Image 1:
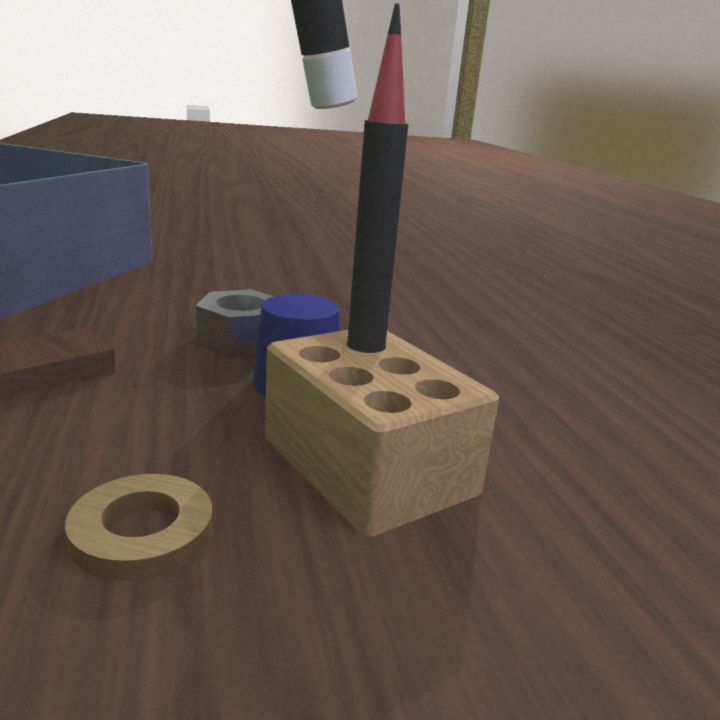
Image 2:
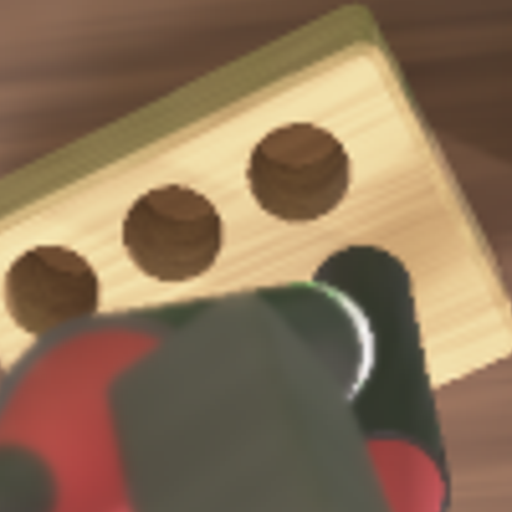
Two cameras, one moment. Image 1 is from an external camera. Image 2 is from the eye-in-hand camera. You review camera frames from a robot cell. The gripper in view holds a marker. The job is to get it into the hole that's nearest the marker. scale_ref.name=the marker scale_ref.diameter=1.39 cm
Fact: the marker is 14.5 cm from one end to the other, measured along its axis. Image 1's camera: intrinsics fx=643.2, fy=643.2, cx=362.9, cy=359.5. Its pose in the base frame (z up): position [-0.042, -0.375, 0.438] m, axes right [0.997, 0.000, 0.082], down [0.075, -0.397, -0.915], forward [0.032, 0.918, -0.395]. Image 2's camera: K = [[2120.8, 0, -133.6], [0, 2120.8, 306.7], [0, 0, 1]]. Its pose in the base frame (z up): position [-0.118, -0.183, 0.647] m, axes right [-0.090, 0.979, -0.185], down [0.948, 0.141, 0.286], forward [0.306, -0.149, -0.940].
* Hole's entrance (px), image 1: (319, 353)
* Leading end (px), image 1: (334, 104)
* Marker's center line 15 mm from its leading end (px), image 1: (325, 48)
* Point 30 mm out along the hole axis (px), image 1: (324, 269)
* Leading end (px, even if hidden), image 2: (304, 347)
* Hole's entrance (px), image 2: (298, 173)
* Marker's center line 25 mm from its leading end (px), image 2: (279, 359)
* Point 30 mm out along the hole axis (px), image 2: (300, 226)
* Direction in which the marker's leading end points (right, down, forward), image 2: [0.29, -0.03, 0.96]
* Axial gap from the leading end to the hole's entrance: 80.5 mm
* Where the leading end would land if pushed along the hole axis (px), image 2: (299, 173)
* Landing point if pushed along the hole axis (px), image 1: (319, 353)
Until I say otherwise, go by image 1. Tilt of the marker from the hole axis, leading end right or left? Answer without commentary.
Right
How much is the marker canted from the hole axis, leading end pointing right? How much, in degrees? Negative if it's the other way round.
14
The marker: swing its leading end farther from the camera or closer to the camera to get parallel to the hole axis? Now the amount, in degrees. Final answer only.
8 degrees closer
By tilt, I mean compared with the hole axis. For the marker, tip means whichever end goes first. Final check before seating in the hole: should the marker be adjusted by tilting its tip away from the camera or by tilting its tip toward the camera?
It should be adjusted by tilting its tip 8° toward the camera.
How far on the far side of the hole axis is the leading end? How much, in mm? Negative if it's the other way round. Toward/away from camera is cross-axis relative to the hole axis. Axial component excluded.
0.0
